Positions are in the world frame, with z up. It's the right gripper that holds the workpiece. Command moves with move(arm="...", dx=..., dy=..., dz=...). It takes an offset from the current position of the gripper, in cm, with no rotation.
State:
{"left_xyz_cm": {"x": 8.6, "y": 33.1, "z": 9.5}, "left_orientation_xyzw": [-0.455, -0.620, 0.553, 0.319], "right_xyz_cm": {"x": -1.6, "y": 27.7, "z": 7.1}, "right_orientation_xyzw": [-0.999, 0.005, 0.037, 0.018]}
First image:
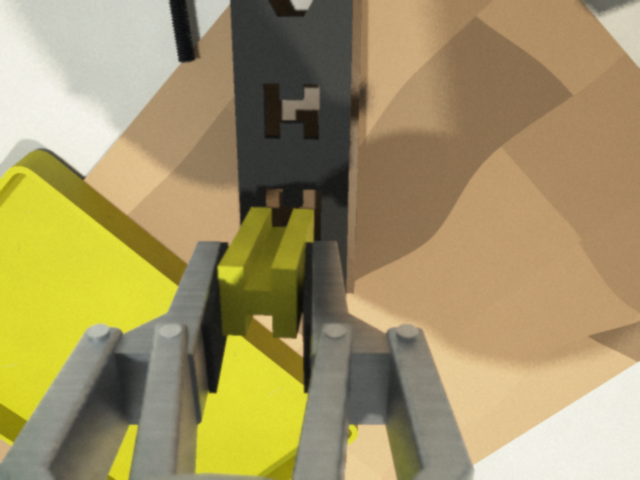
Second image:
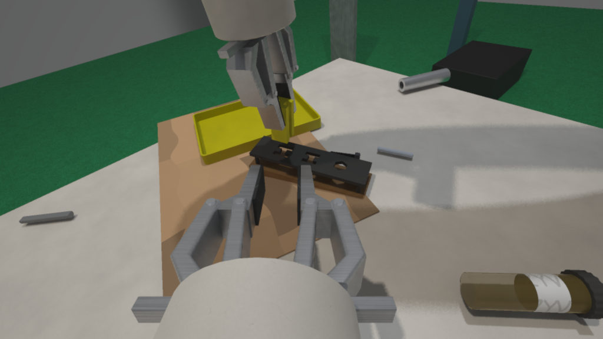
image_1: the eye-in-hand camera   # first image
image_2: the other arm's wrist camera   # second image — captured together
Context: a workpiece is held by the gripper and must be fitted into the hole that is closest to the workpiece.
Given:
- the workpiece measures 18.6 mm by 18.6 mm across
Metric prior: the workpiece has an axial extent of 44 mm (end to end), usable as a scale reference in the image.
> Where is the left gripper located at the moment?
{"x": 8.6, "y": 33.1, "z": 9.5}

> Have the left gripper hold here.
move(arm="left", dx=0.0, dy=0.0, dz=0.0)
